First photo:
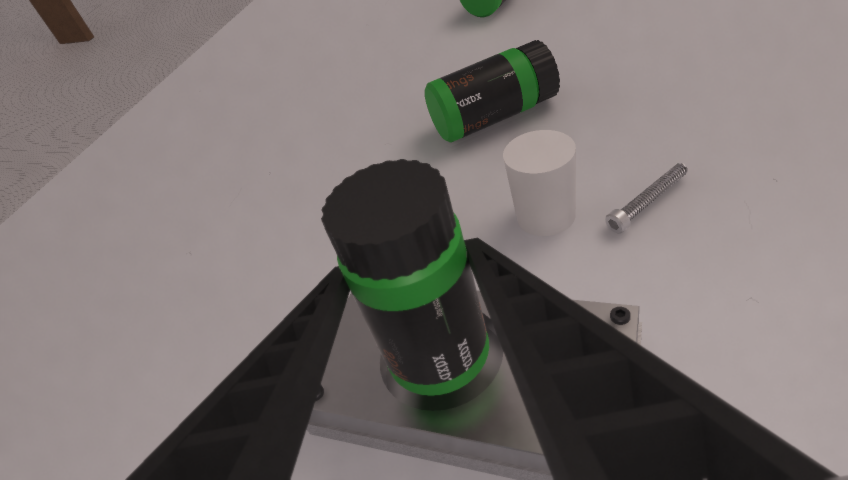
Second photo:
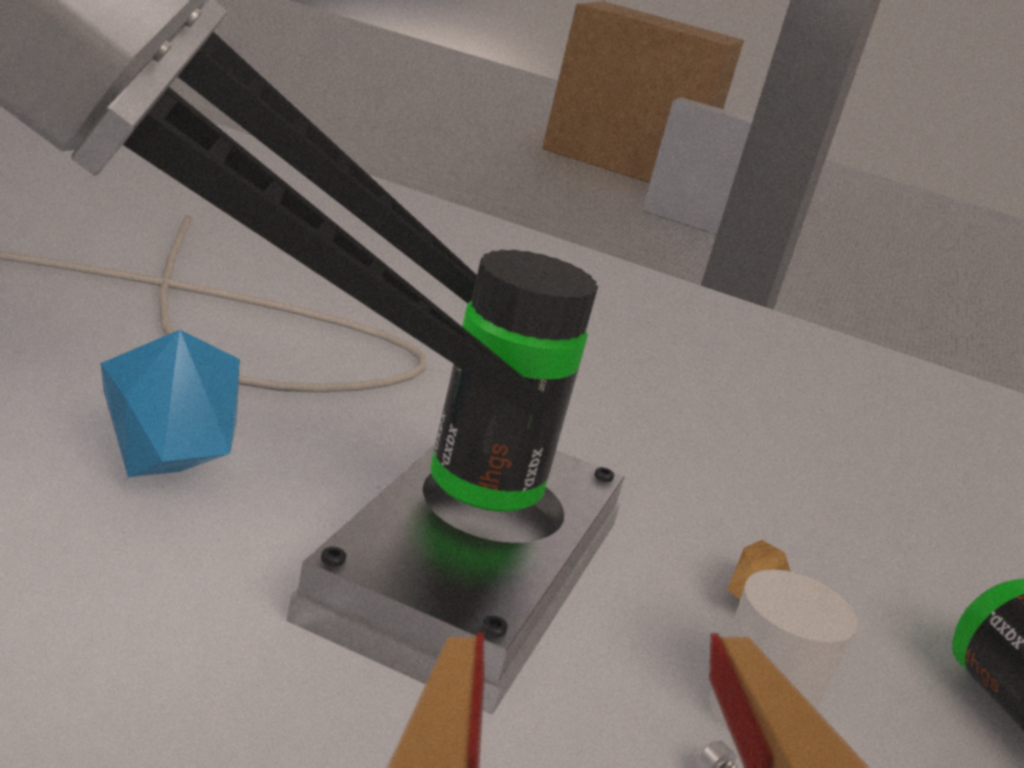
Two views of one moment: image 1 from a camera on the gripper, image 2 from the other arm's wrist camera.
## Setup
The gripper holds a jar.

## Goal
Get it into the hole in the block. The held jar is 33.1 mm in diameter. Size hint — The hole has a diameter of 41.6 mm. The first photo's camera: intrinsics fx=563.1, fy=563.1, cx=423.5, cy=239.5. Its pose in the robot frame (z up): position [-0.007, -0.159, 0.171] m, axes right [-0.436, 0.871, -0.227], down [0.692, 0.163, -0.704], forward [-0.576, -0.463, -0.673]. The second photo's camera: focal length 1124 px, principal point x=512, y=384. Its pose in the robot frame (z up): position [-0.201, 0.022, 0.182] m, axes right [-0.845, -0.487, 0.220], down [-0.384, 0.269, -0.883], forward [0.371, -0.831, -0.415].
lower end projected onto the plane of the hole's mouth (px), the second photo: x=482, y=498
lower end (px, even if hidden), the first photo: x=438, y=352

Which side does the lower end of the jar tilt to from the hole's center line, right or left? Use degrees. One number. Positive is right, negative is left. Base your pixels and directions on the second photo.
0

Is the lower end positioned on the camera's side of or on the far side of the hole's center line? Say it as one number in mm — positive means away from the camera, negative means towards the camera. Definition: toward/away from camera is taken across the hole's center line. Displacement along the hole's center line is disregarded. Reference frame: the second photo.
-1

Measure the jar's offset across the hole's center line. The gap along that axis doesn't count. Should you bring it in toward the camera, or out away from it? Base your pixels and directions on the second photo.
Out away from it
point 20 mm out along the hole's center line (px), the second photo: x=509, y=440
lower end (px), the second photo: x=486, y=483
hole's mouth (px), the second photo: x=494, y=500
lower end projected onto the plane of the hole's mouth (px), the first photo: x=441, y=361
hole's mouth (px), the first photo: x=440, y=352
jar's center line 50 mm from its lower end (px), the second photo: x=526, y=323
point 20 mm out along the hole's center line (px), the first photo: x=426, y=315

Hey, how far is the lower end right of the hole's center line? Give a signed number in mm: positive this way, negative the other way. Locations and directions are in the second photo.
-3

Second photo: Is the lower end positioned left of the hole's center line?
yes
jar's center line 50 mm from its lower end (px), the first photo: x=398, y=241
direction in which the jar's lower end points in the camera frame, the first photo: [0.23, 0.71, 0.67]
